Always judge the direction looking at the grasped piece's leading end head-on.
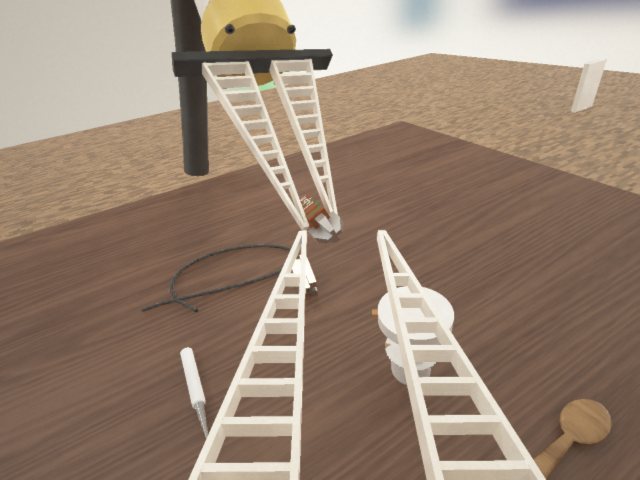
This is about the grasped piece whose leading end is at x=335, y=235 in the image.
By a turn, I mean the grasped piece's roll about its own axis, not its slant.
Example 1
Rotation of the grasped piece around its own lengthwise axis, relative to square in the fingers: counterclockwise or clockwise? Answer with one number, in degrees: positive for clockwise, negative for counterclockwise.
-31
